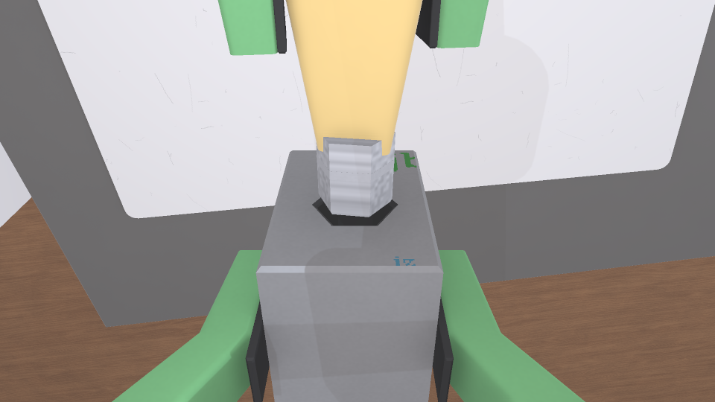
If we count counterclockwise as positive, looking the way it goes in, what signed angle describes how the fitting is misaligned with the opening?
-7.6°
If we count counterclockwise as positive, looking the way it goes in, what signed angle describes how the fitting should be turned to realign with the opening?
7.6°
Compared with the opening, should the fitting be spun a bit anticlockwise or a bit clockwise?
anticlockwise
